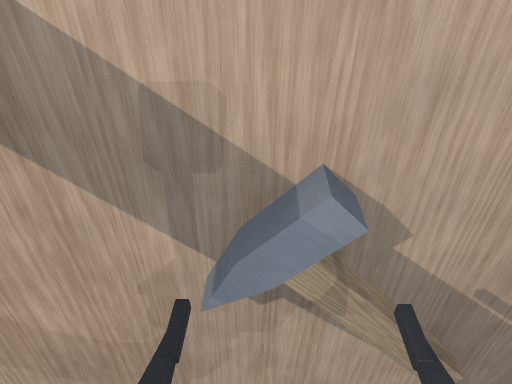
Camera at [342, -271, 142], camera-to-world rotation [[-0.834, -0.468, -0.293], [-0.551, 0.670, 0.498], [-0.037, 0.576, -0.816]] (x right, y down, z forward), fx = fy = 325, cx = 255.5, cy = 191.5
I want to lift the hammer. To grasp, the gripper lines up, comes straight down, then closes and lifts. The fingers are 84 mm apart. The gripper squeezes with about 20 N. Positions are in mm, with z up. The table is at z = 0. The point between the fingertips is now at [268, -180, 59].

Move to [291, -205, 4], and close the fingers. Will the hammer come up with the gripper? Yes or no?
No

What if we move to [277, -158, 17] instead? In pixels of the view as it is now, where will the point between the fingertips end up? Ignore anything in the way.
[248, 253]

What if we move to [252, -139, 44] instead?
[268, 331]

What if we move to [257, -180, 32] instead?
[306, 267]
